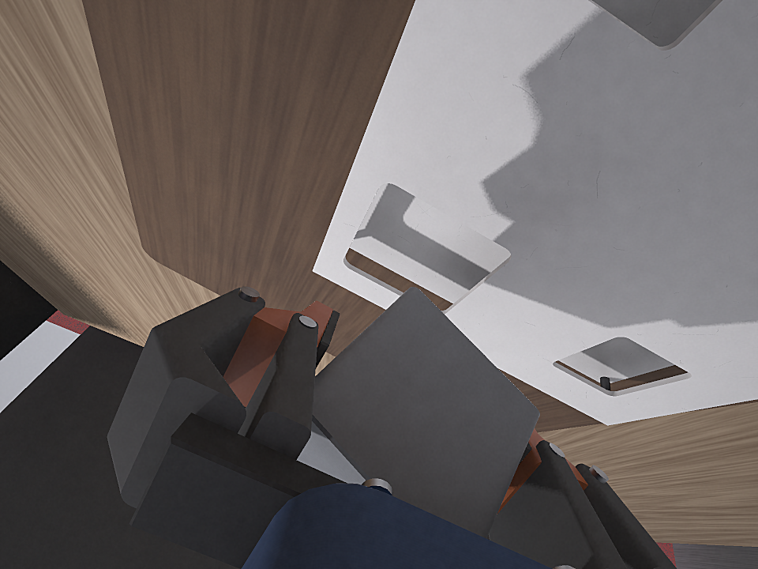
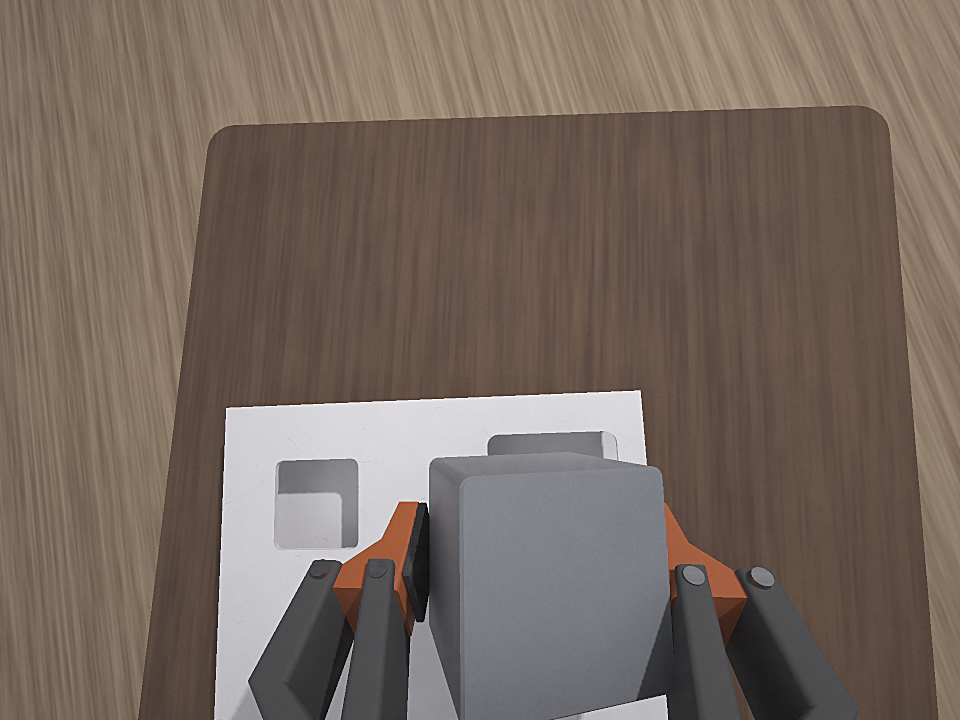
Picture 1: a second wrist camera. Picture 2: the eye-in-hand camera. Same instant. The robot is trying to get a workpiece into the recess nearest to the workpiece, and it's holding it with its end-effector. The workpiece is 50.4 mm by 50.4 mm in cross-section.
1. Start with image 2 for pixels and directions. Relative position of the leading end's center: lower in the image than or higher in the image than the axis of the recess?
lower
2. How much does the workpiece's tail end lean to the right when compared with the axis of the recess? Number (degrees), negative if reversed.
+21
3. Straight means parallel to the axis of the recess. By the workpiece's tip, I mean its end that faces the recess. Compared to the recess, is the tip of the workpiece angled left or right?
Left.
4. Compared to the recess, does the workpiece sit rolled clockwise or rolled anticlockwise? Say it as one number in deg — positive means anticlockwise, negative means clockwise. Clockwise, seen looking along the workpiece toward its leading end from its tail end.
-1
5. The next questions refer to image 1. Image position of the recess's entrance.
(417, 260)
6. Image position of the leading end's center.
(433, 370)
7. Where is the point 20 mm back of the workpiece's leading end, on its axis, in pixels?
(399, 415)
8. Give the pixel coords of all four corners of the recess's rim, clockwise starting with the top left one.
(383, 178), (517, 255), (440, 317), (340, 264)
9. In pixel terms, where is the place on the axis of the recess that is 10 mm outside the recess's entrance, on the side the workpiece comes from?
(410, 277)
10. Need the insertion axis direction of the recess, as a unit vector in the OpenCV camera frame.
[0.31, -0.74, 0.60]
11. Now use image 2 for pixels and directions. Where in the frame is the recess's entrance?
(554, 499)
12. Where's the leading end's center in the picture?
(507, 534)
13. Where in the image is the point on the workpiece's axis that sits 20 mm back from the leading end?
(530, 554)
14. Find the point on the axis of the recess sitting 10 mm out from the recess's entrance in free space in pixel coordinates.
(555, 504)
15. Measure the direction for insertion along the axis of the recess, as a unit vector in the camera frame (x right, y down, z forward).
[0.09, 0.12, 0.99]
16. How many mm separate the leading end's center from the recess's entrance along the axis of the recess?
43.2 mm
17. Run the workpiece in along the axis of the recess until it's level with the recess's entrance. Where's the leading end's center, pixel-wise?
(511, 505)
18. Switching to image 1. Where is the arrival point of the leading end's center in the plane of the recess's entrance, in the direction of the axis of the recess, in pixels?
(456, 277)
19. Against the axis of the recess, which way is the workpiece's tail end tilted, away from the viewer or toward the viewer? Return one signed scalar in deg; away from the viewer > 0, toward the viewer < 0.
-7
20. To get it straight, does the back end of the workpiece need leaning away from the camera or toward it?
Away from the camera
